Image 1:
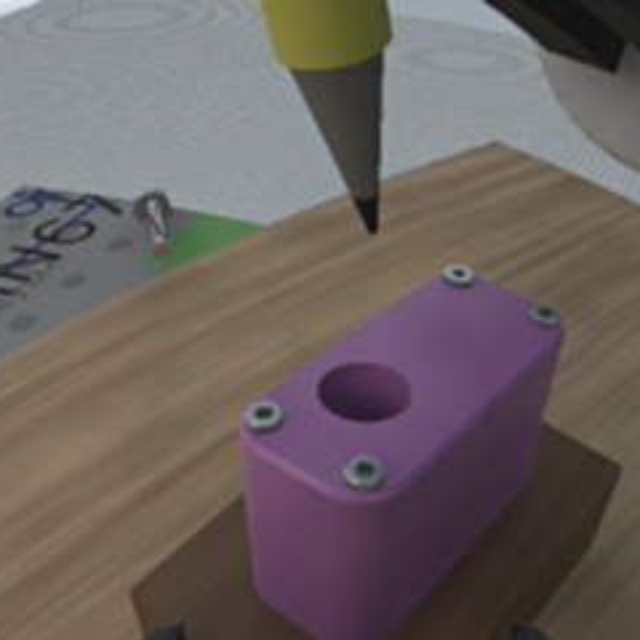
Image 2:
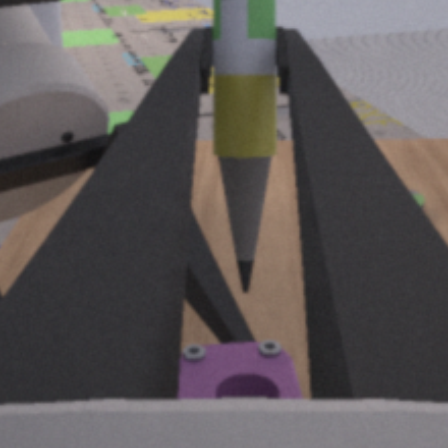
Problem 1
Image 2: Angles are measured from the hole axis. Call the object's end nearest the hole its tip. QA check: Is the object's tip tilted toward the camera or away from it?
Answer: The tip is tilted 17° toward the camera.
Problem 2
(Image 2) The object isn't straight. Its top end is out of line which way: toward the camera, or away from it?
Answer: away
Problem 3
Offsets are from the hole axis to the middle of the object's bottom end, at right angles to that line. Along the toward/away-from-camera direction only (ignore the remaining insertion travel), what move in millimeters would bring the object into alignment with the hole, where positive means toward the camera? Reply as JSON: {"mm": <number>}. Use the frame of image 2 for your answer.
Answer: {"mm": 1}
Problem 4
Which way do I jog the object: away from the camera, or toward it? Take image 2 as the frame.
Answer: toward
